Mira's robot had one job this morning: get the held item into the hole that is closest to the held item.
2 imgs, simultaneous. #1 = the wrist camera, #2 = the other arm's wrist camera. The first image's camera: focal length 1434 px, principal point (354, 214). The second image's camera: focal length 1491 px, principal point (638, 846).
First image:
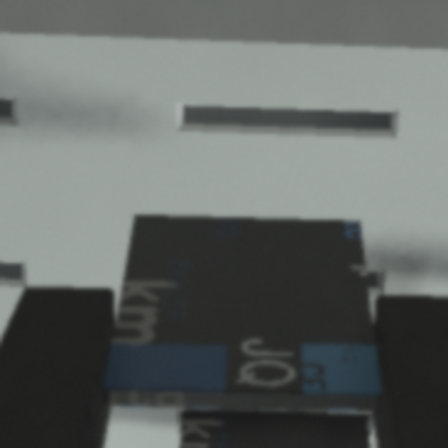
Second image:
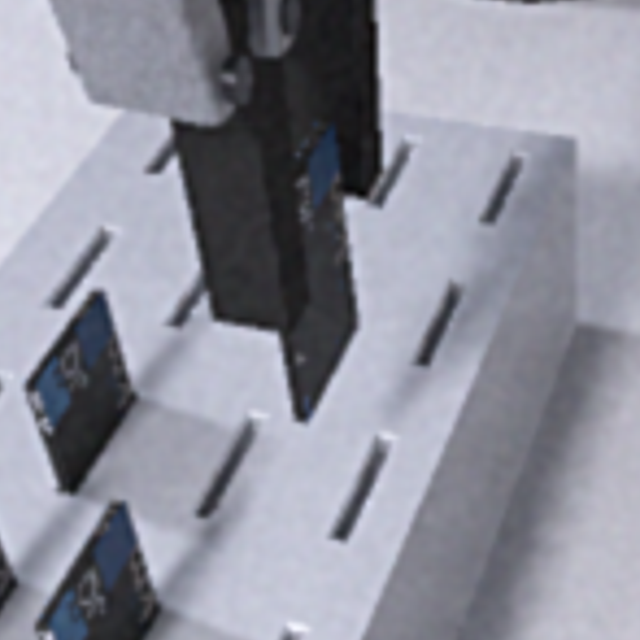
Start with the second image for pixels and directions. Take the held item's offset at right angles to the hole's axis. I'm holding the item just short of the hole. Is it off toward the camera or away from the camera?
It's off away from the camera.
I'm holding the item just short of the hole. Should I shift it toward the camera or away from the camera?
I should shift it toward the camera.
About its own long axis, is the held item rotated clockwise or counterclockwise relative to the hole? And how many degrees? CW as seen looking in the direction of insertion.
0°
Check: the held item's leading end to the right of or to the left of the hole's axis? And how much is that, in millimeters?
2.8 mm left
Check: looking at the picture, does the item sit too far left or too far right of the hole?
Too far left
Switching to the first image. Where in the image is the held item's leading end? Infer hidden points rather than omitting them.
(247, 224)
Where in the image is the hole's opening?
(287, 120)
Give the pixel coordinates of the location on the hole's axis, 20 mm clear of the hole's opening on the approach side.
(289, 200)
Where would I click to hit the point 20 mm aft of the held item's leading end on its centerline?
(245, 326)
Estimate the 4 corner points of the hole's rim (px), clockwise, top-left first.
(181, 107), (393, 114), (391, 133), (181, 126)
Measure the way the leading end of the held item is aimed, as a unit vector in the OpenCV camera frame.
[-0.05, -0.48, 0.88]
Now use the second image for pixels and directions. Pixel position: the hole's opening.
(363, 485)
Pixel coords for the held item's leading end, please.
(328, 373)
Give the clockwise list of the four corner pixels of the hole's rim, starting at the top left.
(379, 434), (394, 437), (346, 539), (331, 536)
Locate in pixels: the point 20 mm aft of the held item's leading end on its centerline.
(309, 250)
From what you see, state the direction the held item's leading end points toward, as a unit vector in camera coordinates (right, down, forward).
[-0.04, 0.59, 0.81]
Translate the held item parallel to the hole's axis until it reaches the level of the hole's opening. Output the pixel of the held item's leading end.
(342, 463)
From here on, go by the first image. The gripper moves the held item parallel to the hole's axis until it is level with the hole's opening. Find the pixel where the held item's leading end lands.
(249, 156)
